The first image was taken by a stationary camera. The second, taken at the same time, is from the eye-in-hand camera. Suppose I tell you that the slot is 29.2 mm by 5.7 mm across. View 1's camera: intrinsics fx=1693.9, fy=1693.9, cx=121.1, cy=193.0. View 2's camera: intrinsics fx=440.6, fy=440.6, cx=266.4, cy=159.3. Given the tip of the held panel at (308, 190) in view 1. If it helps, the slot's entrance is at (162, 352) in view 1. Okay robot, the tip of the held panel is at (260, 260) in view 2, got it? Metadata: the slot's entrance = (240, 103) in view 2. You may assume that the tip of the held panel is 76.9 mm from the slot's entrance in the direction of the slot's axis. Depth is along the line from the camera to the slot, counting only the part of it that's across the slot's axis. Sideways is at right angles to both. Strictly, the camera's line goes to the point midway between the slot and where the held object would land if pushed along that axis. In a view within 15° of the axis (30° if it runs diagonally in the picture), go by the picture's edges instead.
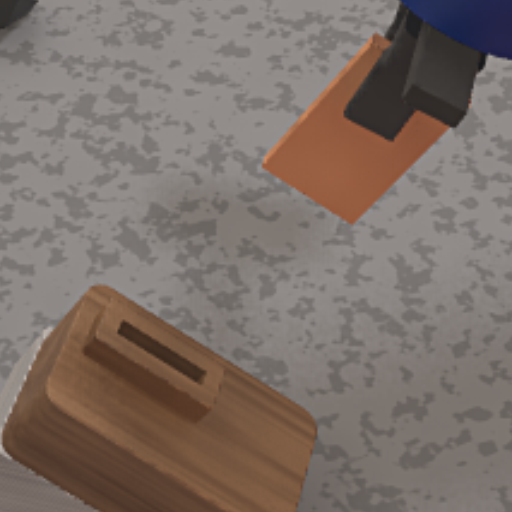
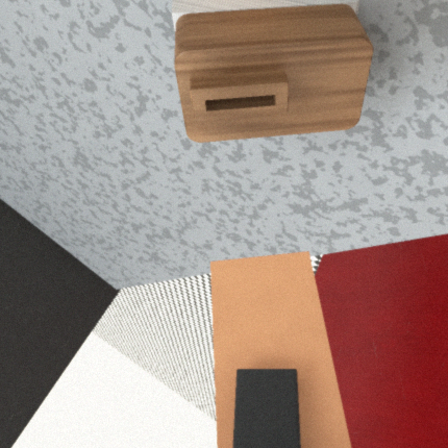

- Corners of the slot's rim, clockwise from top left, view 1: (122, 319), (206, 371), (202, 386), (116, 333)
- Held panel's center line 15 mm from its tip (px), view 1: (340, 156)
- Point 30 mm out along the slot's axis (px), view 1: (215, 297)
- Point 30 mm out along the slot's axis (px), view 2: (247, 154)
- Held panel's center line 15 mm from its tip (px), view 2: (266, 309)
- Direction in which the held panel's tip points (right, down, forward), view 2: [-0.12, -0.72, 0.69]
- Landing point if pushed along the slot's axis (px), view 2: (238, 96)
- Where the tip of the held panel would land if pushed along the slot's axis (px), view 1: (162, 342)
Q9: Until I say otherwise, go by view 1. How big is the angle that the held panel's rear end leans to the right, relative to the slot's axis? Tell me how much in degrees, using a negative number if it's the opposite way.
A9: -0.4
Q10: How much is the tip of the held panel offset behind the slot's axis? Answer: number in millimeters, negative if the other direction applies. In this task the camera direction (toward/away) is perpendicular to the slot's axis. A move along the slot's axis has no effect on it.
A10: 3.2
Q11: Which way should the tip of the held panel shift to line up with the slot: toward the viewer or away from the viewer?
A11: Toward
